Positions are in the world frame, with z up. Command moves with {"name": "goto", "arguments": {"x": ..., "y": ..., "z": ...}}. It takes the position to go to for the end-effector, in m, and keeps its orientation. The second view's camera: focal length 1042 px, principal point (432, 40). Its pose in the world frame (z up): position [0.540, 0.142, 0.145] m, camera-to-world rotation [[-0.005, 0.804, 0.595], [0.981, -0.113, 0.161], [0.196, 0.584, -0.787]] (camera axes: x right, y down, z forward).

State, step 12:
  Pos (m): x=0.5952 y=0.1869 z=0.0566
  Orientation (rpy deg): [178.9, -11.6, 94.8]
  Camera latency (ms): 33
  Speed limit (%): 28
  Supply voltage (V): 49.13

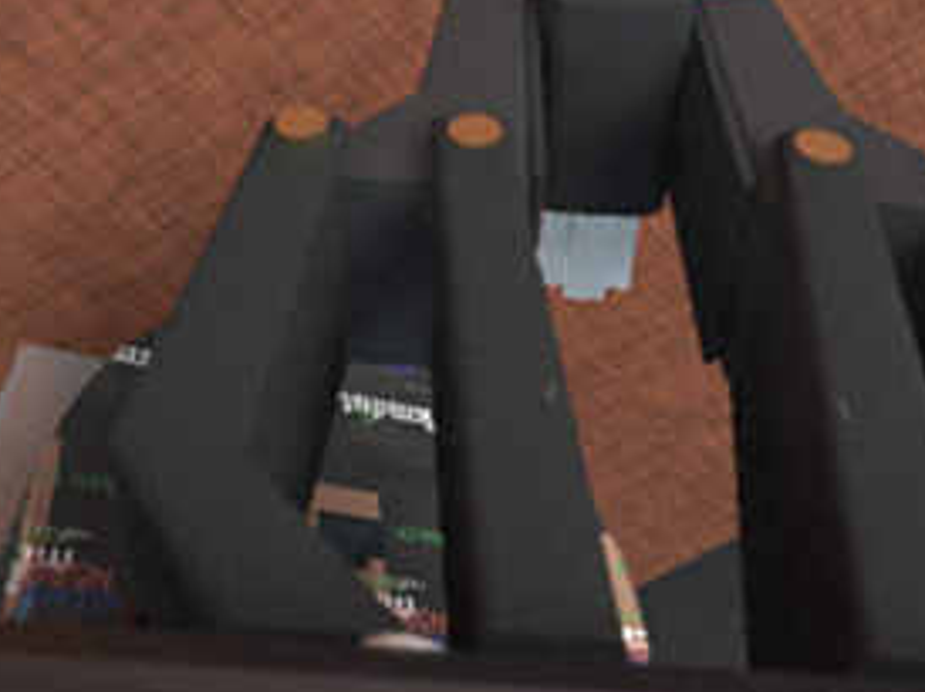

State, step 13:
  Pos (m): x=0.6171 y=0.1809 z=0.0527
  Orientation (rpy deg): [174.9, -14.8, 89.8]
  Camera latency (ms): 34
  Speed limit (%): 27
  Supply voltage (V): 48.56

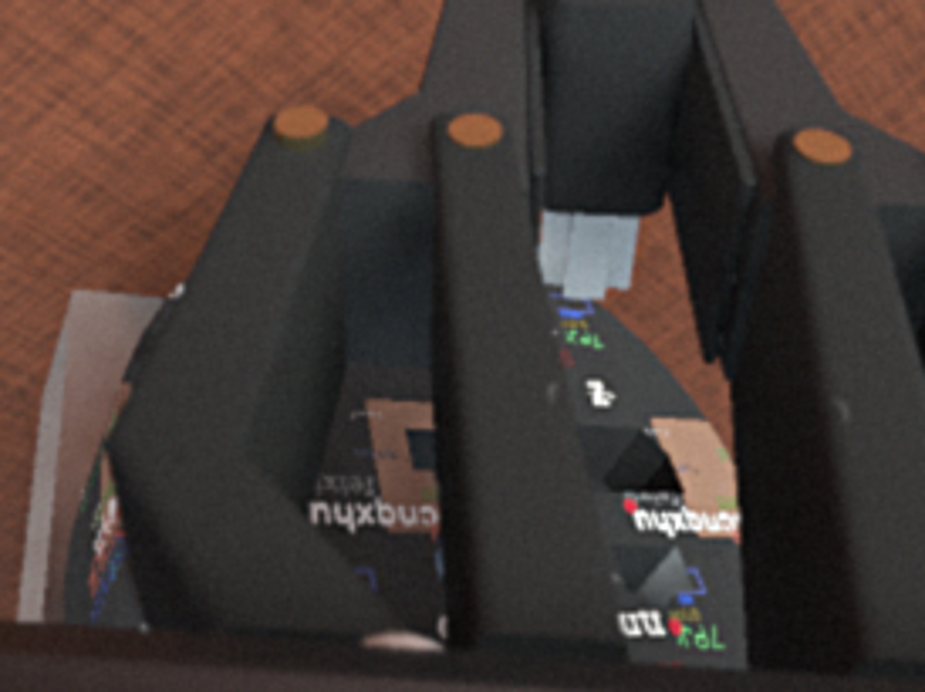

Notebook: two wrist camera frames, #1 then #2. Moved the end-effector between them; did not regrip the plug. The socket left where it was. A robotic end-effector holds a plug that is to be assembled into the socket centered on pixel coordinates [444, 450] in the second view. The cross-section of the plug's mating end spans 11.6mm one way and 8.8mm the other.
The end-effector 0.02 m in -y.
{"name": "goto", "arguments": {"x": 0.6171, "y": 0.1609, "z": 0.0527}}
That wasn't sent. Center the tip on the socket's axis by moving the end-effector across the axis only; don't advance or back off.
{"name": "goto", "arguments": {"x": 0.6173, "y": 0.1814, "z": 0.0479}}
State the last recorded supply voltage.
48.56 V
